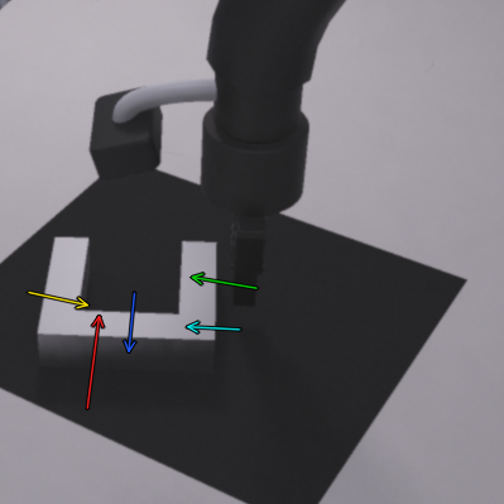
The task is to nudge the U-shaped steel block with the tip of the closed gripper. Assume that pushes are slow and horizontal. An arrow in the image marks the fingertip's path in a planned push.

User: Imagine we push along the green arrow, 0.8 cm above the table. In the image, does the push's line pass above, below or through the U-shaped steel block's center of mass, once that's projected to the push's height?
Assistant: Above it

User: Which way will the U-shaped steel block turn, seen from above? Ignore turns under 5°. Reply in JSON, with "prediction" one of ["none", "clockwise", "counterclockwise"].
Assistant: {"prediction": "counterclockwise"}
